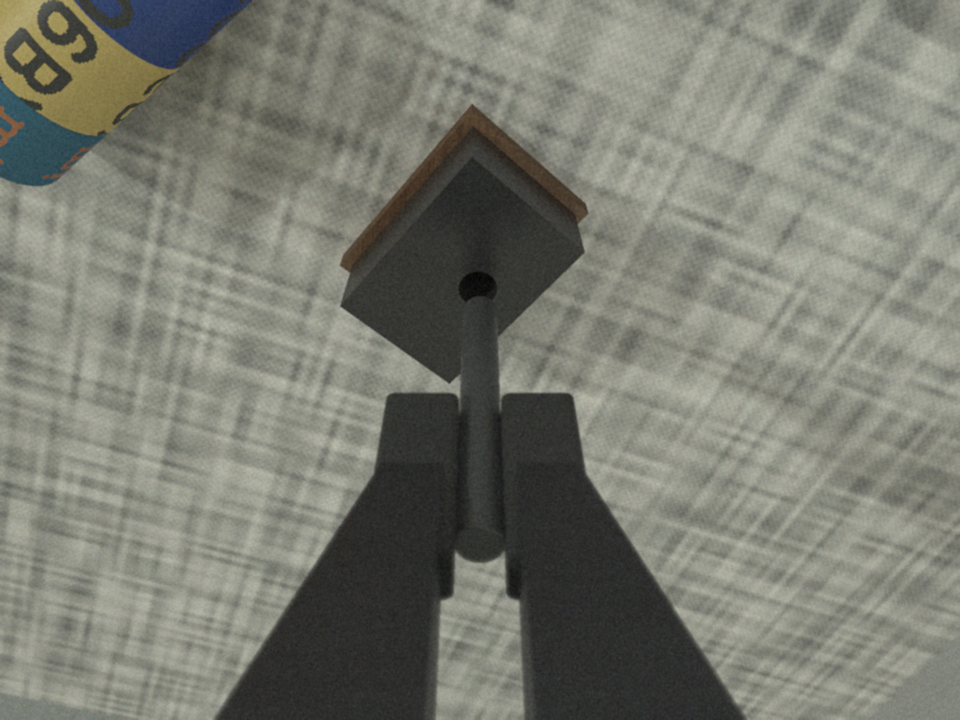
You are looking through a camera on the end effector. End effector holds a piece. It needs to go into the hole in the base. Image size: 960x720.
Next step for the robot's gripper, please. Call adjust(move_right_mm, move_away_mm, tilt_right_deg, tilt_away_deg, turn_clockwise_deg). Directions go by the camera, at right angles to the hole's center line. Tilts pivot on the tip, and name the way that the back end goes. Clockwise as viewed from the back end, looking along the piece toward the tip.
adjust(-0.4, -0.1, 0, 0, 0)
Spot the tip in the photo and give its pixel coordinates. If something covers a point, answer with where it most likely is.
x=480, y=311
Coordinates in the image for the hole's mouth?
x=477, y=288
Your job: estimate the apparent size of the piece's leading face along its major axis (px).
34 px
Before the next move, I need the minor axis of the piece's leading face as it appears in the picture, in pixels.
30 px
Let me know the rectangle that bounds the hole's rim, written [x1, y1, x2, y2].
[458, 271, 497, 306]
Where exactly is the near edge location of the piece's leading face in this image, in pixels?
x=480, y=296
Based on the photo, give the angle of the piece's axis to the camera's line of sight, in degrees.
29°
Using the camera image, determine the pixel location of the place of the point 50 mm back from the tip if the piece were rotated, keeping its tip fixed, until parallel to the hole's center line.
x=480, y=513
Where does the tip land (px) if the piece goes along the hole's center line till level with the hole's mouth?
x=480, y=289
